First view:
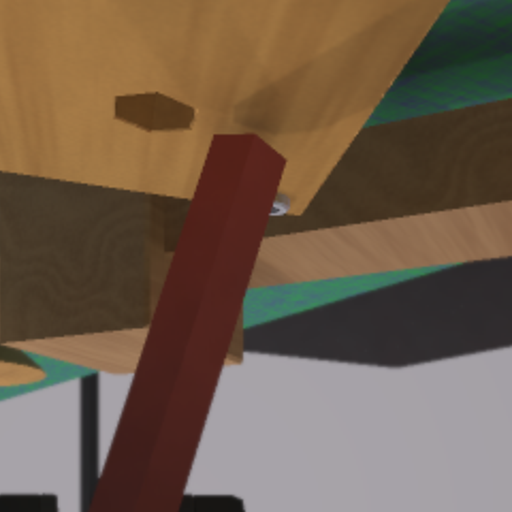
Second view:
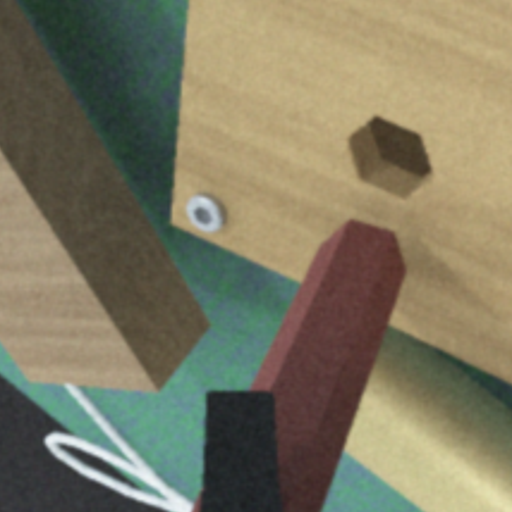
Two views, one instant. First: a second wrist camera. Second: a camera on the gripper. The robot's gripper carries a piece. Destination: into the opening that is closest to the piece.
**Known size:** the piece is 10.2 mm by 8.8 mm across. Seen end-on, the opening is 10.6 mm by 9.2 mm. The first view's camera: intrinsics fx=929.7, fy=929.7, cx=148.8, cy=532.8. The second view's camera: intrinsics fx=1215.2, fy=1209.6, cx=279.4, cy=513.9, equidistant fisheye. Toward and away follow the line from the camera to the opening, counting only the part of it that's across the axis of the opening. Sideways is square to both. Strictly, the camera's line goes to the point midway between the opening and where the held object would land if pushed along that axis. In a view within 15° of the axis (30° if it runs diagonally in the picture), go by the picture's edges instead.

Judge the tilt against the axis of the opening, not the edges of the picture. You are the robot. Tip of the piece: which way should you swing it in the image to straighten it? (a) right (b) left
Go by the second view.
a
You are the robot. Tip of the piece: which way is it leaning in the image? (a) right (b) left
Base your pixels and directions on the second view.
b
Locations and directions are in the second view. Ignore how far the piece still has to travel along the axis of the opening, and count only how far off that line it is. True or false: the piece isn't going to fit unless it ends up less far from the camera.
True
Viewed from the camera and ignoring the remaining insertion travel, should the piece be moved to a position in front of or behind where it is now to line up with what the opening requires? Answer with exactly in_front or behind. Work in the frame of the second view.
in_front
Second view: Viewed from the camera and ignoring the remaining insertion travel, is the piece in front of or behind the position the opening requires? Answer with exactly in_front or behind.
behind
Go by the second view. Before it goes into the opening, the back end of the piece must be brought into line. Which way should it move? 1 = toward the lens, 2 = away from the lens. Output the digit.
2
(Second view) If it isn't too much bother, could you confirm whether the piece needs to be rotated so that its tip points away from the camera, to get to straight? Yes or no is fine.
No
